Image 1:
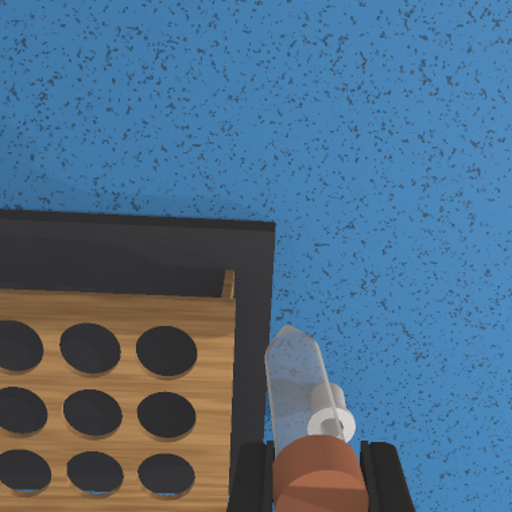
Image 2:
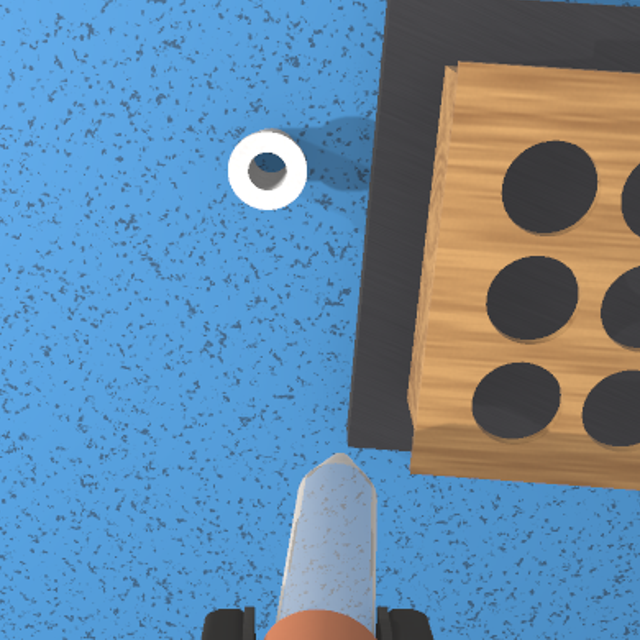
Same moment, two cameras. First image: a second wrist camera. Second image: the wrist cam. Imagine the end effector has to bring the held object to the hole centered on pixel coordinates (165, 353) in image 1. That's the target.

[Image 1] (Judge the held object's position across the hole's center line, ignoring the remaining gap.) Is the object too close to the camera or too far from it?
Too close
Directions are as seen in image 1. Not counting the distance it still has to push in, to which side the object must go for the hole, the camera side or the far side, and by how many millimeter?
To the far side, 17 mm.
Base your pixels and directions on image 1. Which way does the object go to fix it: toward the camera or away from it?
Away from the camera, 17 mm.
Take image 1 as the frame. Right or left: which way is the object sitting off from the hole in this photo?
right
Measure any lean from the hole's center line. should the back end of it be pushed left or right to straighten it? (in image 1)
left
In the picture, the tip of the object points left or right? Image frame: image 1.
left
